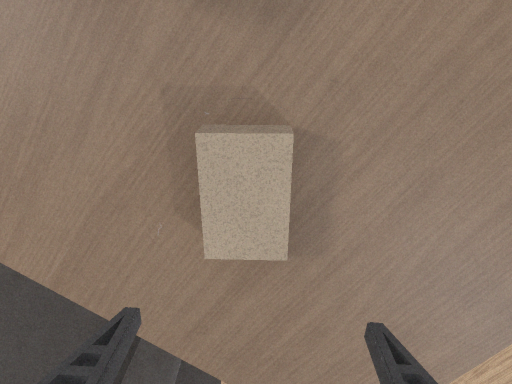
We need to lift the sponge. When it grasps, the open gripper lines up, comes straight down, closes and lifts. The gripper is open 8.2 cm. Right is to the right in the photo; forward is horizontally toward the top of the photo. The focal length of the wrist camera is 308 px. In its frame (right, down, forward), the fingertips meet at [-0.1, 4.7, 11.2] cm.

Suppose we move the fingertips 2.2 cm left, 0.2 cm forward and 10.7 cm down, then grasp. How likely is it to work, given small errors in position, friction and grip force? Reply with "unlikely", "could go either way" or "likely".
could go either way

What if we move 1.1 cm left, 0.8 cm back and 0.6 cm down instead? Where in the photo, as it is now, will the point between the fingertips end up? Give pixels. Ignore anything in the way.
[225, 325]

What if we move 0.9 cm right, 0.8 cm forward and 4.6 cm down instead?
[275, 237]

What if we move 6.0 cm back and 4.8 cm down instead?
[256, 334]

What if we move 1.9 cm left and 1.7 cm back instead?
[204, 353]

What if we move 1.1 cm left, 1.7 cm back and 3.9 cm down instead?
[234, 284]

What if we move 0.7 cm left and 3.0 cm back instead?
[234, 377]

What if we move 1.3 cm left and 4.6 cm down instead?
[231, 249]
